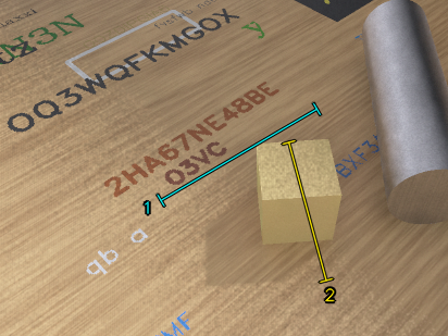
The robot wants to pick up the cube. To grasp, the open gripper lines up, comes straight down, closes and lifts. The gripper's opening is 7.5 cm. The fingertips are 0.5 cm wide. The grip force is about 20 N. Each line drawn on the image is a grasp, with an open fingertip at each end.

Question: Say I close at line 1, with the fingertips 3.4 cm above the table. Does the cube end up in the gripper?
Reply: No.
